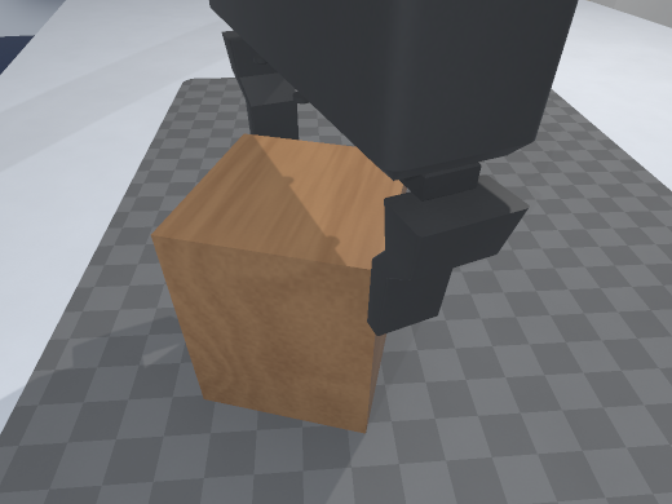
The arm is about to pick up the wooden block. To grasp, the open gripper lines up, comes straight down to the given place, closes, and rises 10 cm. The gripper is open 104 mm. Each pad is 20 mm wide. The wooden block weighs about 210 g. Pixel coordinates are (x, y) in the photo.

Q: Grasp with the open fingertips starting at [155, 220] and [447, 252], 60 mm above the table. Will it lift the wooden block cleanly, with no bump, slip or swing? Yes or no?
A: Yes
